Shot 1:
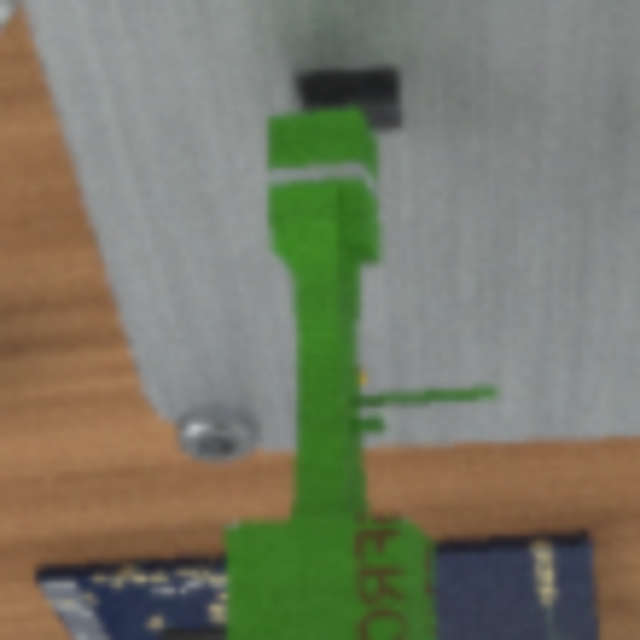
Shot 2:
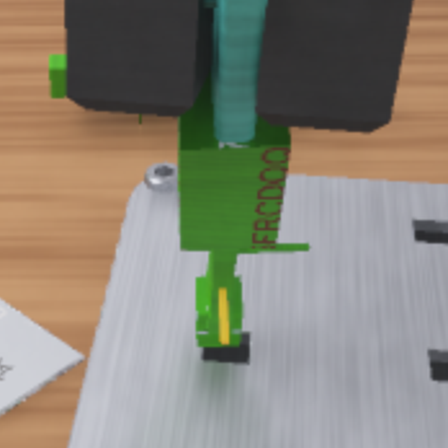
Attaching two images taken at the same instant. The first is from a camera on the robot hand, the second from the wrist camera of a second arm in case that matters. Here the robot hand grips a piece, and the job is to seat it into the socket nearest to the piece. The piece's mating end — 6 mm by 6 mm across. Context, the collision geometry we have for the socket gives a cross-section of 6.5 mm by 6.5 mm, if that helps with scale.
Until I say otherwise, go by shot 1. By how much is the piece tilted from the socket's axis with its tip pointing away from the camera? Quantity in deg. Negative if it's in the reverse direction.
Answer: -17
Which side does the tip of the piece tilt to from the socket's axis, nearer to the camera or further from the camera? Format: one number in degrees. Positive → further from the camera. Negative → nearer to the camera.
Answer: -17
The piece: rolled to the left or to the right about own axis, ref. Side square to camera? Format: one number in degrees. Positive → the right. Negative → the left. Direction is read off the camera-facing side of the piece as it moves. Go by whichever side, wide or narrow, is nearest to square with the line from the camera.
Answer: -11
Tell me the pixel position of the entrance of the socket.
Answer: (348, 102)
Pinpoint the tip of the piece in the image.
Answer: (323, 126)
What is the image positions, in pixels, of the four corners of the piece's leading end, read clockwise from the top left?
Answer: (266, 115), (360, 107), (377, 136), (287, 144)
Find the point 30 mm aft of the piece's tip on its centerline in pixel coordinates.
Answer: (334, 589)
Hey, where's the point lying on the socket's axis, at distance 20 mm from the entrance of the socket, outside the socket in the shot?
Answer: (351, 371)
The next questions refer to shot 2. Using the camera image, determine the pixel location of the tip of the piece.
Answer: (217, 329)
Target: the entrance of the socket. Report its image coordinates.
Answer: (226, 346)
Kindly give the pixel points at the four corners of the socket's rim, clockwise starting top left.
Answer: (206, 329), (251, 333), (248, 363), (202, 359)
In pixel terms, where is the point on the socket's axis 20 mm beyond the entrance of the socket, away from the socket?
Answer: (238, 227)
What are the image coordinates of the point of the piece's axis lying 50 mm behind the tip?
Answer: (236, 38)
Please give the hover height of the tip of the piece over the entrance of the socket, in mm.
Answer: 2.3 mm
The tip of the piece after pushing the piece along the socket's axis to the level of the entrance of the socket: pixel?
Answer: (216, 341)
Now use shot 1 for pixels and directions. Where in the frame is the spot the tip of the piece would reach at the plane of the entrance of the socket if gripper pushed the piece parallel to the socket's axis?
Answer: (322, 96)
